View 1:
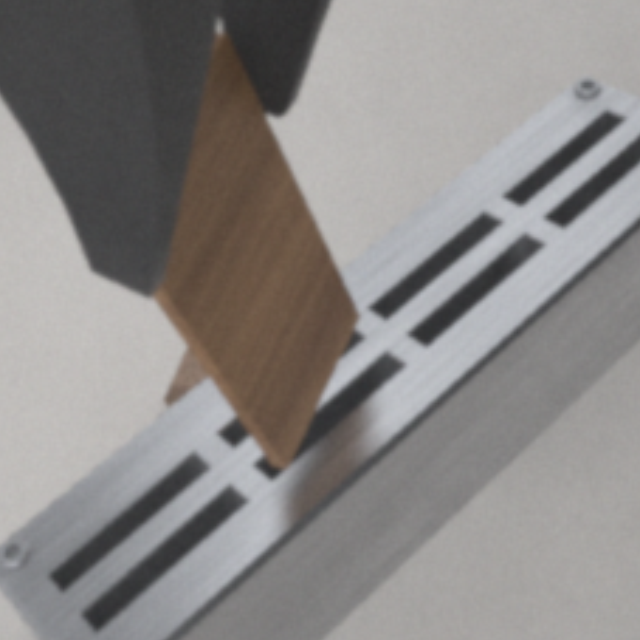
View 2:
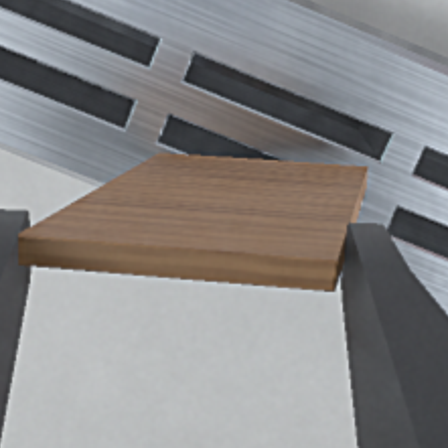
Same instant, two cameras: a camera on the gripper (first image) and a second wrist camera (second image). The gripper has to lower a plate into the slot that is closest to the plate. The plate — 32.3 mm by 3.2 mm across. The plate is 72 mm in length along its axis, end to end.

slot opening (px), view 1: (331, 413)
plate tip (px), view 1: (317, 389)
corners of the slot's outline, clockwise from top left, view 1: (254, 464), (386, 352), (405, 364), (272, 479)
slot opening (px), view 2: (262, 168)
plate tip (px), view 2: (261, 169)
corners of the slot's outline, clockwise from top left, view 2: (169, 115), (365, 194), (353, 221), (158, 142)
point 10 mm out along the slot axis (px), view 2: (265, 181)
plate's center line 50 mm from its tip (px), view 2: (208, 225)
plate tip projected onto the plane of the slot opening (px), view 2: (259, 160)
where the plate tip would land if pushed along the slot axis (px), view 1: (323, 413)
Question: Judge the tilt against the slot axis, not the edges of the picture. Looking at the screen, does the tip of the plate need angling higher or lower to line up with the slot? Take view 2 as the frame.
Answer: Higher
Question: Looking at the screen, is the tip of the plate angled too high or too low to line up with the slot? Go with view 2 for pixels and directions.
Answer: Too low
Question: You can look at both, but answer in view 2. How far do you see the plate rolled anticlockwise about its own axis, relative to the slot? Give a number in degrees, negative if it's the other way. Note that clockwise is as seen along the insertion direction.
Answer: +20
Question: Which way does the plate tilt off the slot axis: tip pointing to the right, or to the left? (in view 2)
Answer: right
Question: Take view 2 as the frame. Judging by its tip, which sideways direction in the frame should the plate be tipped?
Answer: Left
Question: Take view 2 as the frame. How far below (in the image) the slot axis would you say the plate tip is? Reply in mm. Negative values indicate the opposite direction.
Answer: -1.4
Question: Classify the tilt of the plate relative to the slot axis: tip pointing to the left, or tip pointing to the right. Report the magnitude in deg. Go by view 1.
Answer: right, 9°
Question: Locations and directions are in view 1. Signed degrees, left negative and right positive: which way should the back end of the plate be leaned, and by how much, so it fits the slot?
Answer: +9°
